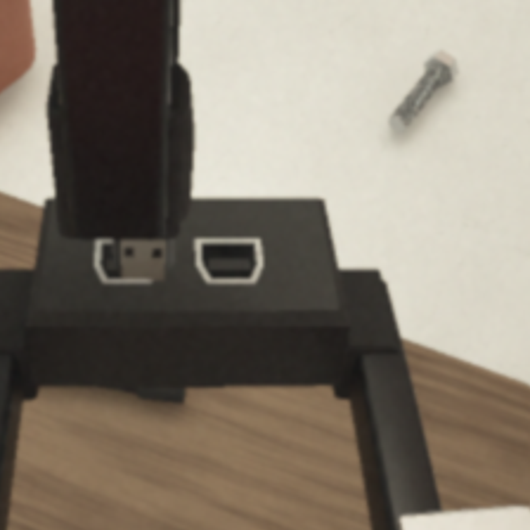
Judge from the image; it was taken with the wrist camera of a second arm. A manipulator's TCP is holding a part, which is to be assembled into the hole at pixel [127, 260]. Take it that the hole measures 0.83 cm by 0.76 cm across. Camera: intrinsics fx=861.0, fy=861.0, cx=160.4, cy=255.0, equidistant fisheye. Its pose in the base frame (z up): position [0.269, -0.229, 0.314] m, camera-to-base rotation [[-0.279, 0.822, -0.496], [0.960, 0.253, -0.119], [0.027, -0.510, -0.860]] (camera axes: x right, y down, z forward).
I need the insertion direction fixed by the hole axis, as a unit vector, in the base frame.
[0.23, 0.10, -0.97]
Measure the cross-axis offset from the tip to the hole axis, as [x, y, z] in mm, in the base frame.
[-7.9, -4.9, -2.4]
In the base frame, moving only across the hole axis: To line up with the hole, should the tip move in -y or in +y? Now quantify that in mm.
-y, 4.9 mm
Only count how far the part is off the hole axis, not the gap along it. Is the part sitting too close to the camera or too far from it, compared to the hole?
Too close
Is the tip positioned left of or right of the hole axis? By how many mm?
right, 2.2 mm
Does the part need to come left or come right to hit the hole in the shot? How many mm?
Left, 2.2 mm
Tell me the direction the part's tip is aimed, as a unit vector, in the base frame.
[0.16, 0.06, -0.98]
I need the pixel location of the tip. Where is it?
(143, 259)
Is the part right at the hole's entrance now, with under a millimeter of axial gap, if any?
no
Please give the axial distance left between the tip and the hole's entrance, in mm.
9.5 mm
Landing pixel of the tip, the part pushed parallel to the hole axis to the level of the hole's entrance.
(144, 307)
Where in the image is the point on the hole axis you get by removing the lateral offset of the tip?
(126, 213)
